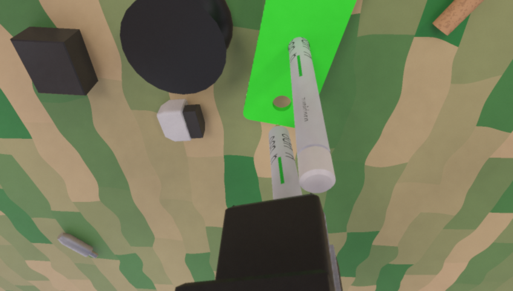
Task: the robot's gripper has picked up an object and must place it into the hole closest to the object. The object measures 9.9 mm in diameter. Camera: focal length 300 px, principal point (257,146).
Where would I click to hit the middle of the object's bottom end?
(277,124)
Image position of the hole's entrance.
(281,103)
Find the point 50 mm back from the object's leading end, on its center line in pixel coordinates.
(285,179)
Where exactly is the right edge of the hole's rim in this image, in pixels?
(291,103)
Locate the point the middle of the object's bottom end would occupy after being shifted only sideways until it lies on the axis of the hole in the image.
(282,124)
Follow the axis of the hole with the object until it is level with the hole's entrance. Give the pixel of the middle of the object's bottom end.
(277,104)
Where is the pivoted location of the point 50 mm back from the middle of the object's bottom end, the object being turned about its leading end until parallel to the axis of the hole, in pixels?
(278,203)
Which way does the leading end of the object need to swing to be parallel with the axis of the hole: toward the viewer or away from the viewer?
Toward
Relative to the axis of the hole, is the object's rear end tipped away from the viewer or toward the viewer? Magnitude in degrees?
Toward, 14.6°
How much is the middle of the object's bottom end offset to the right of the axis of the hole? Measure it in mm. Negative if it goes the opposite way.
-3
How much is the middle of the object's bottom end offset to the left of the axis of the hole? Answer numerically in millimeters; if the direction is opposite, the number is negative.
3
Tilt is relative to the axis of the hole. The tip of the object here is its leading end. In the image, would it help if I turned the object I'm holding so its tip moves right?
Yes
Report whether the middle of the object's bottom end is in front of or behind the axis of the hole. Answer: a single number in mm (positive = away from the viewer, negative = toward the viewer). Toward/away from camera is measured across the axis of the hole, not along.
0
